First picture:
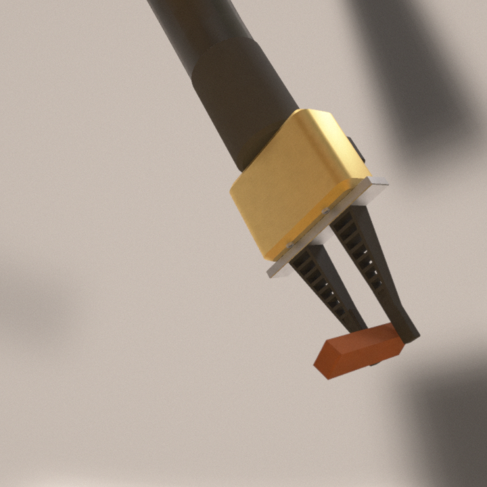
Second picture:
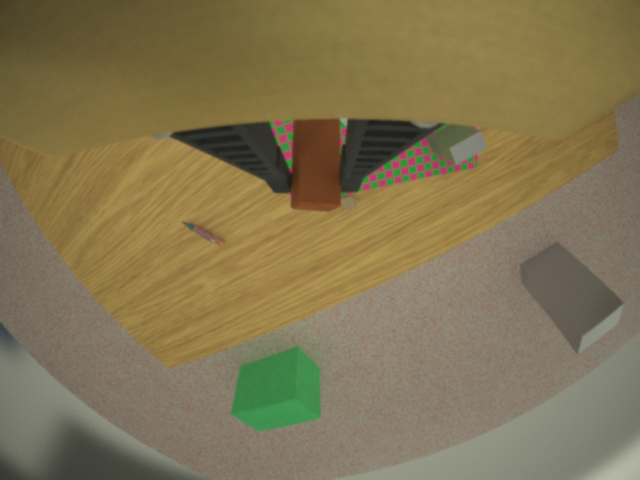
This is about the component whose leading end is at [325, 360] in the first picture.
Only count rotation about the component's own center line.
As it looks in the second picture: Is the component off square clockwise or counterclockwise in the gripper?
clockwise
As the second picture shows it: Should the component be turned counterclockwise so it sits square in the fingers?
yes
